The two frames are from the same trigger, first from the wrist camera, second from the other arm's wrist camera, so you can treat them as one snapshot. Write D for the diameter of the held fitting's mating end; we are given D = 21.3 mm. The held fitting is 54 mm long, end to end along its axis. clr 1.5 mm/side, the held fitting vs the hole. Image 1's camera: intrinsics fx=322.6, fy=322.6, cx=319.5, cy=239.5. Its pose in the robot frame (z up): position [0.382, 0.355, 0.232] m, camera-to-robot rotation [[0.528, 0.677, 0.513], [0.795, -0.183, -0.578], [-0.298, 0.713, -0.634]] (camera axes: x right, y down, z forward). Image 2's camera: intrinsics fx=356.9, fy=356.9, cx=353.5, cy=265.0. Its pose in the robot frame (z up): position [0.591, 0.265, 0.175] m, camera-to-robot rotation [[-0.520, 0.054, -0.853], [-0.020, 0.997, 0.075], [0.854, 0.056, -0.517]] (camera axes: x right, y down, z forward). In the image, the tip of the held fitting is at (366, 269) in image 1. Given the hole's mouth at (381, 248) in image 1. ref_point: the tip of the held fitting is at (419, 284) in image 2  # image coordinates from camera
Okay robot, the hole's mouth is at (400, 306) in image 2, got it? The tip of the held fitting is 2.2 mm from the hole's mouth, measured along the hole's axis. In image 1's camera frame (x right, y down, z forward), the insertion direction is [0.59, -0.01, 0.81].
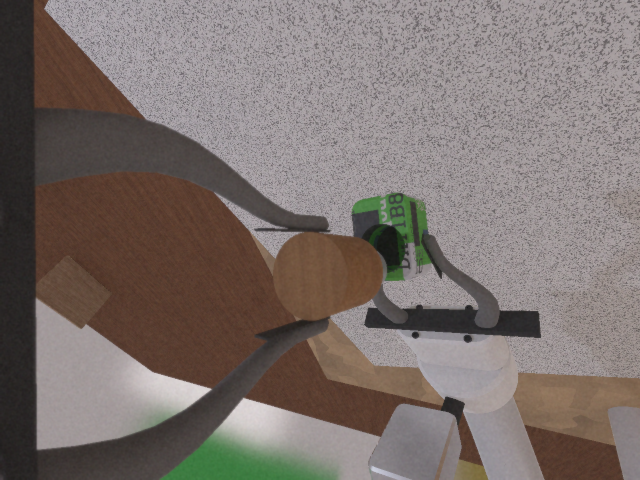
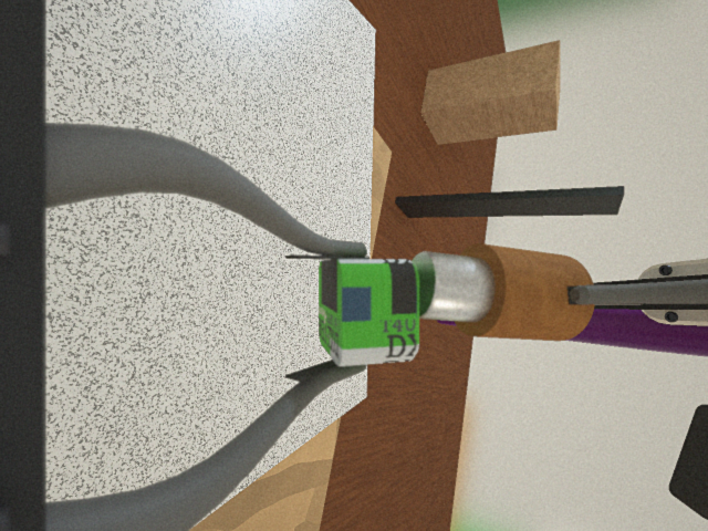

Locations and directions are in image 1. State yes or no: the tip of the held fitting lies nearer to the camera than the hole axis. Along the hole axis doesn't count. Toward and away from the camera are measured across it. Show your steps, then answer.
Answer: Image 1: leading end at (366, 269), hole at (381, 248)
Image 2: leading end at (419, 284), hole at (400, 306)
Let g be the gap along the axis, d the offset away from image 1's camera, and s the offset downward in image 1
s ≈ 9.2 mm
In image 1 it looks 7.8 mm out along the axis: 0.43 g + 0.9 d - 0.06 s = 7.8
In image 2 it looks 6.0 mm out along the axis: 0.93 g + 0.06 d + 0.37 s = 6.0
Solving: g = 2.3 mm, d = 8.2 mm
Answer: no

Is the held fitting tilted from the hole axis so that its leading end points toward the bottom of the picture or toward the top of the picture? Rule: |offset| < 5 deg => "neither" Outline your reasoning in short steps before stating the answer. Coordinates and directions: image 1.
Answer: Leading end at (366, 269)
50 mm back along its center line: (313, 275)
If it were straight, that would be at (303, 280)
The difference has a component of 4.2 px toward the top of the picture
At about 2.77 px/mm, that's 4.2 / 2.77 = 1.5 mm
Its back end leans asin(1.5 / 50) = 2° that way, so its leading end points toward the bottom of the picture
Answer: neither

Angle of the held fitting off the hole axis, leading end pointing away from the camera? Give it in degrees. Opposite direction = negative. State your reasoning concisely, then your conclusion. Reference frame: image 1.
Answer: If it were straight, the held fitting would be seen about 28° from end-on
It's seen about 22° from end-on
Its back end leans 28 - 22 = 6° nearer to the camera, so its leading end points further from the camera
Answer: 6
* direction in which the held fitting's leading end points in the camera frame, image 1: [0.51, 0.04, 0.86]
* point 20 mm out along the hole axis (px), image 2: (453, 304)
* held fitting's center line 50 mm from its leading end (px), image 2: (545, 296)
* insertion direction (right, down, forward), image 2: [-0.97, 0.00, -0.26]
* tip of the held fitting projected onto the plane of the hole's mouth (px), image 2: (412, 284)
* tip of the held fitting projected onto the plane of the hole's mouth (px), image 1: (369, 269)

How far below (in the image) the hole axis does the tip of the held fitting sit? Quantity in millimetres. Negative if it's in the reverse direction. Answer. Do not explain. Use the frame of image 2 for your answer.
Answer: -6.9
